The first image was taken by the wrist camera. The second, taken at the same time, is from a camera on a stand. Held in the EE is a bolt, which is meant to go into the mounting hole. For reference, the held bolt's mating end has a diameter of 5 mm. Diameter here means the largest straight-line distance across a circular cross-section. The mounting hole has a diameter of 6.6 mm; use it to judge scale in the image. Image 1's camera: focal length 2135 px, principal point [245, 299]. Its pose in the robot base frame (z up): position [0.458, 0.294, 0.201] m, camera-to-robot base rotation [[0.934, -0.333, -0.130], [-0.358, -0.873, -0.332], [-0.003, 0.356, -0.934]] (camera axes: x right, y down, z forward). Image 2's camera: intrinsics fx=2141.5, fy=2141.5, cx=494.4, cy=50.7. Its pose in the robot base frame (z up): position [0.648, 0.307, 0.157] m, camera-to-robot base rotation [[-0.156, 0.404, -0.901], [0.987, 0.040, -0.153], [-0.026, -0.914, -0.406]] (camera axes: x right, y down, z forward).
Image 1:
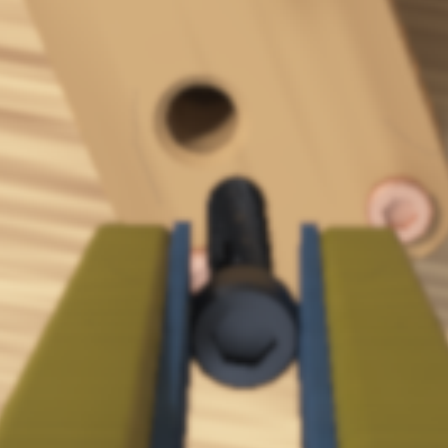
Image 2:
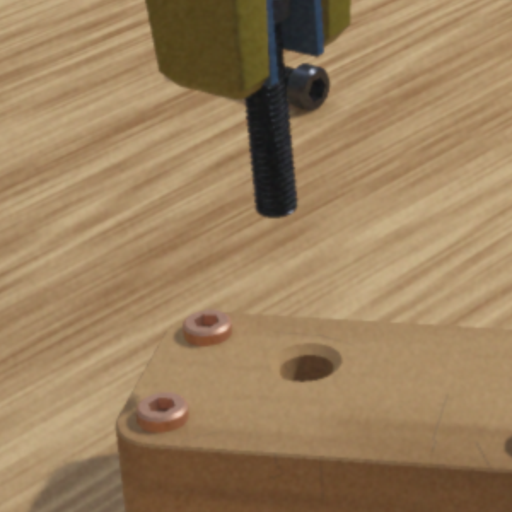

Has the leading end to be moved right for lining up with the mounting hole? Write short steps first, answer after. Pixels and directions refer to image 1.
Leading end at [236, 204], mounting hole at [201, 122]
Gap along the axis ≈ 22.4 mm
Pushed straight in, it lands at [238, 123]
Its miss has a component of 36.6 px right
Scale that way ≈ 11.29 px/mm
Offset = 36.6 / 11.29 = 3.2 mm
So: no
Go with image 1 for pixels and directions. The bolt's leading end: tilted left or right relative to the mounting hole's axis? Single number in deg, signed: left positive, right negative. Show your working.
Leading end at [236, 204]
20 mm back along its center line: [241, 295]
If it were straight, that would be at [234, 294]
The difference has a component of 7.7 px right
At about 14.27 px/mm, that's 7.7 / 14.27 = 0.5 mm
Its rear end leans asin(0.5 / 20) = 1° that way, so its leading end points left
So: 1
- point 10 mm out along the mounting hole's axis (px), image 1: [199, 155]
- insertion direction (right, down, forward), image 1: [0.00, -0.36, 0.93]
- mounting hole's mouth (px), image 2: [306, 362]
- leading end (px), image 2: [276, 208]
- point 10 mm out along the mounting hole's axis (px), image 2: [300, 289]
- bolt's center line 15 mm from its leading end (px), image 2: [265, 91]
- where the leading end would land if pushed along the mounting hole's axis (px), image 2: [289, 374]
